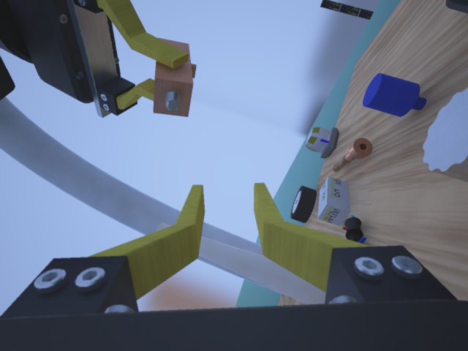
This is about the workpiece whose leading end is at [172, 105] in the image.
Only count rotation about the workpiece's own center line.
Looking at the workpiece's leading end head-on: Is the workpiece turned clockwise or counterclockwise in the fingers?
Clockwise
